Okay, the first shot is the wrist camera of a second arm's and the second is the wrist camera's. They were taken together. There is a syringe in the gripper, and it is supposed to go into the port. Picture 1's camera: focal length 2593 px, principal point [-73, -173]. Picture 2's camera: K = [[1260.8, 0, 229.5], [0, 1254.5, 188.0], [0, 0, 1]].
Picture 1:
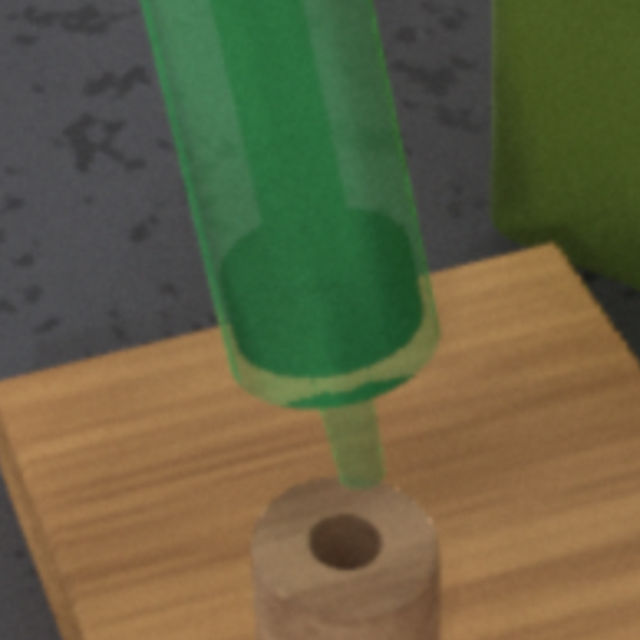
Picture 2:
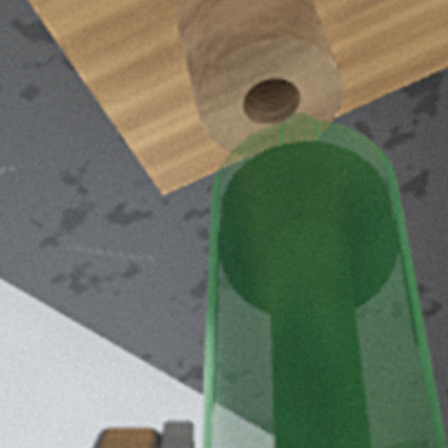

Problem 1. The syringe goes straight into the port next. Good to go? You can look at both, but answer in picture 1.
Not yet. Swing the syringe's rear end 9 degrees right and 9 degrees towards the camera, pivoting on its tip. Move the syringe 1.7 mm left and 1.2 mm towards the camera. Then slide it straight in.
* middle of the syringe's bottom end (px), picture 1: [363, 475]
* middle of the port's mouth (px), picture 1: [344, 542]
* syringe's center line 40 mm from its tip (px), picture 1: [270, 64]
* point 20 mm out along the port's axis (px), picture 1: [339, 369]
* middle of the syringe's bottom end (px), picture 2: [299, 129]
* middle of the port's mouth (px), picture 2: [271, 102]
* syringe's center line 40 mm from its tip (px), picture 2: [318, 391]
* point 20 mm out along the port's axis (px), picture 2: [310, 226]
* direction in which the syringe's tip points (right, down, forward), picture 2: [0.01, -0.55, 0.84]
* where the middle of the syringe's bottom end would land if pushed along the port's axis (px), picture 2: [286, 90]
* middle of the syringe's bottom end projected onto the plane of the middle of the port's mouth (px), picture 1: [364, 531]

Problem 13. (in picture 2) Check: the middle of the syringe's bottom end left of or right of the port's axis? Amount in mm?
right, 1.9 mm

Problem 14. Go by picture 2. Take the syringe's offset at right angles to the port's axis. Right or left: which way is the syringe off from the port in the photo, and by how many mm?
Right, 1.9 mm
